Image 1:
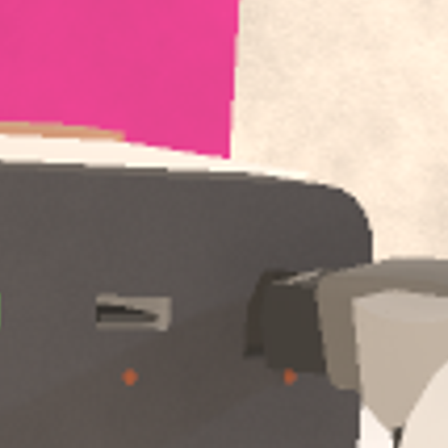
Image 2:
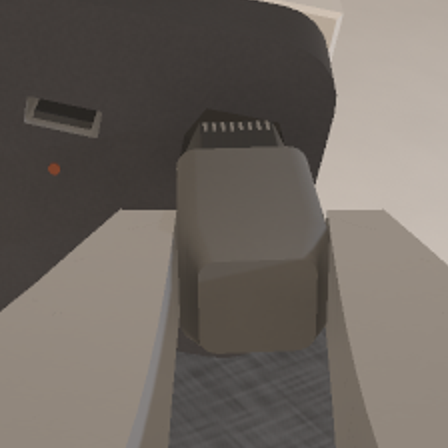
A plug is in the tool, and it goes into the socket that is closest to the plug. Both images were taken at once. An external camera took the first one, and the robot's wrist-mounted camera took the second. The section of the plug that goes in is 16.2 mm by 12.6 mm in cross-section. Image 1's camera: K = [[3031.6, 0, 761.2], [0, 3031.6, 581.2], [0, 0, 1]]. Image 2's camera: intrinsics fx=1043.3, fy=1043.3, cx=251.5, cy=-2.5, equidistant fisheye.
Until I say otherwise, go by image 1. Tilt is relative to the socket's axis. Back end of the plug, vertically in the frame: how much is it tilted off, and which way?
5°, up

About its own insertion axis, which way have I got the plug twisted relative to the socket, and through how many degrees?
Counterclockwise, through 12 degrees.

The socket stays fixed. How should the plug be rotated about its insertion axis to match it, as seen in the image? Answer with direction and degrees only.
clockwise 12 degrees

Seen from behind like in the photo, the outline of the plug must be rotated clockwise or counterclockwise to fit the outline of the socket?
clockwise
